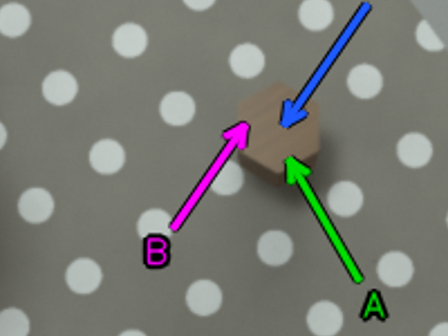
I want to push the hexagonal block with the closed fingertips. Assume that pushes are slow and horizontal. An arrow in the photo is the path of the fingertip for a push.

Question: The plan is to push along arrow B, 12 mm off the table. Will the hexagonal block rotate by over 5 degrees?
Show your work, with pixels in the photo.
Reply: The push goes from (174, 227) to (244, 126).
In the photo, it goes mostly up.
The center of mass is at (277, 135).
The push's line passes left of the center of mass.
Pushing up, left of the center of mass, turns it clockwise.
Answer: Yes.
